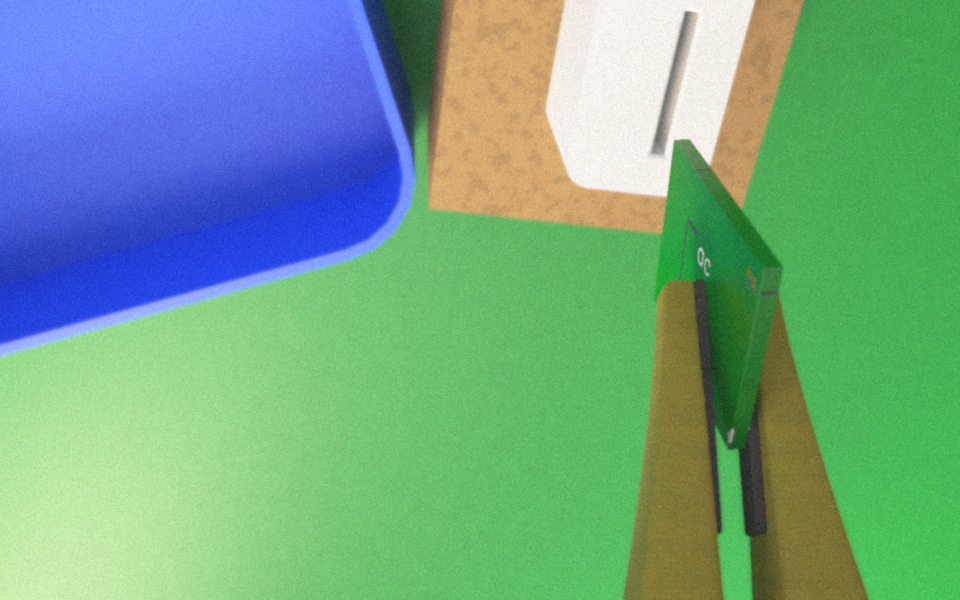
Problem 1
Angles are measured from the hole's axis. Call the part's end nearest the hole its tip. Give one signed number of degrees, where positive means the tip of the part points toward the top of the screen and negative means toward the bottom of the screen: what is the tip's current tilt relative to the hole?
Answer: 3.8

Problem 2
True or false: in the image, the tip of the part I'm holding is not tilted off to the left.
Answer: False

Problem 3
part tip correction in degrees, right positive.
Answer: 3.5

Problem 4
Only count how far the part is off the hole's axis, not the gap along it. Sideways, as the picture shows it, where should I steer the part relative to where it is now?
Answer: Further right

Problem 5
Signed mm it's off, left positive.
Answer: 9 mm

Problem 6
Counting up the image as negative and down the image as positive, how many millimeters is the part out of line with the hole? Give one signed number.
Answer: +7 mm

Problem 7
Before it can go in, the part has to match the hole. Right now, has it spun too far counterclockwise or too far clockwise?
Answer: counterclockwise

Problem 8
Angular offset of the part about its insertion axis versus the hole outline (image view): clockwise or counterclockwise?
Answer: counterclockwise

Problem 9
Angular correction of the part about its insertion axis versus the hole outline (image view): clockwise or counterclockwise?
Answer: clockwise
